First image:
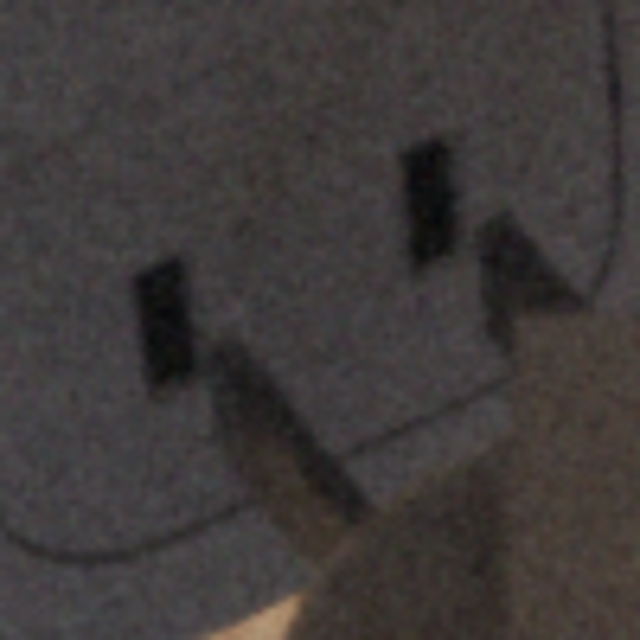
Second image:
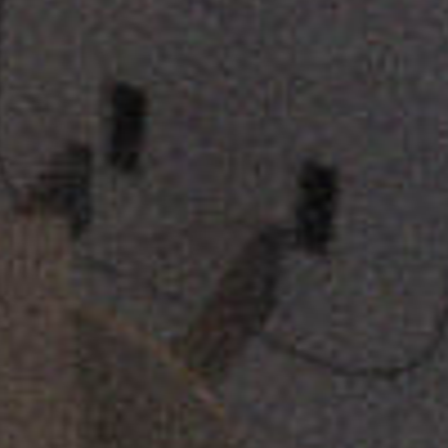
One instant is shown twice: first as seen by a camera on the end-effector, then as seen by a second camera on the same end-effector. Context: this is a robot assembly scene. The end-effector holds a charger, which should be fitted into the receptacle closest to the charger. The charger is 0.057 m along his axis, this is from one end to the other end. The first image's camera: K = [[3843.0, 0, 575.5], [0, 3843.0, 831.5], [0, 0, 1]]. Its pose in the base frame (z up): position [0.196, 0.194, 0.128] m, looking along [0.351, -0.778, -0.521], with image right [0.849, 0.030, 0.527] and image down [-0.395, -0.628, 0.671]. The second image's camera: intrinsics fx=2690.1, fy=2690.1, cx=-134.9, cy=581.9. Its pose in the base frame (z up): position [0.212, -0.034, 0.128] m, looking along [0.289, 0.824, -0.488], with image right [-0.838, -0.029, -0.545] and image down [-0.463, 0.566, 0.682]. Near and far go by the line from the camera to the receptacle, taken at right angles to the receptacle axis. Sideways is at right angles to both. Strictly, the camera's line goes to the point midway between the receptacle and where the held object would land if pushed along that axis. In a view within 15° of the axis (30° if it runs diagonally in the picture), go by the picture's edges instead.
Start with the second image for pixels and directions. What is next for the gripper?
It's lined up and straight, so push it straight in.

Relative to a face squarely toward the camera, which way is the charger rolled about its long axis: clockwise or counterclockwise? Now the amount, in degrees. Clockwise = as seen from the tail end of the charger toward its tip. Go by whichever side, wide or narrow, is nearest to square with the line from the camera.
counterclockwise, 23°

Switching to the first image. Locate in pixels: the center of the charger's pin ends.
x=359, y=329

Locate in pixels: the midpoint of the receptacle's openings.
x=305, y=267

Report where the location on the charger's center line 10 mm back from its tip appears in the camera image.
x=483, y=478

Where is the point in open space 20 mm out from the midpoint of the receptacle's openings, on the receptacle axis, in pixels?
x=555, y=571

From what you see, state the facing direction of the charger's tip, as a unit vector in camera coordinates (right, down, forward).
[-0.53, -0.67, 0.53]

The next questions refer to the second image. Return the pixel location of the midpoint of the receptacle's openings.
x=216, y=171

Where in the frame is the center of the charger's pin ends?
x=178, y=218

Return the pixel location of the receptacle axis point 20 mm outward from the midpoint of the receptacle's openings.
x=43, y=389

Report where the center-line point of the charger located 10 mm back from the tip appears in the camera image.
x=92, y=327

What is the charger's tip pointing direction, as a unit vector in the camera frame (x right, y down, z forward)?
[0.54, -0.69, 0.48]

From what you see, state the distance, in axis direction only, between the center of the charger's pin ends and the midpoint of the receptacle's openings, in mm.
4 mm

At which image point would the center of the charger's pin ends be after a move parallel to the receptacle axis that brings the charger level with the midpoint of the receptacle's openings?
x=215, y=172

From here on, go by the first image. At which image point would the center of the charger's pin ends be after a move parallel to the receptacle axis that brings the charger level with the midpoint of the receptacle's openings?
x=306, y=265
